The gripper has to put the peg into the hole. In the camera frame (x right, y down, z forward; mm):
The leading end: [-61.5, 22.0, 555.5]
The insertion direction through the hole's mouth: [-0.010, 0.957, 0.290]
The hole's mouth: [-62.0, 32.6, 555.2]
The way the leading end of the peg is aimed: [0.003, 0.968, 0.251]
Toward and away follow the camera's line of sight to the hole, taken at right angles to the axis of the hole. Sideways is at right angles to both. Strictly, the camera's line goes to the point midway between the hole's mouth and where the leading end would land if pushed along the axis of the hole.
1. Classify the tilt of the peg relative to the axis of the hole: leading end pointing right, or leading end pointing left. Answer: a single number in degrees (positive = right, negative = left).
0

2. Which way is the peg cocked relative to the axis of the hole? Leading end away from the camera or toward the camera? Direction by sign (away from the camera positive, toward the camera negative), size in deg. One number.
-2

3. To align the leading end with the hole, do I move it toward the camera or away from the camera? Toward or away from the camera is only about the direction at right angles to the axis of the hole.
toward

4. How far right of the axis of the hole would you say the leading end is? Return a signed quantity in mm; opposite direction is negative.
0.8
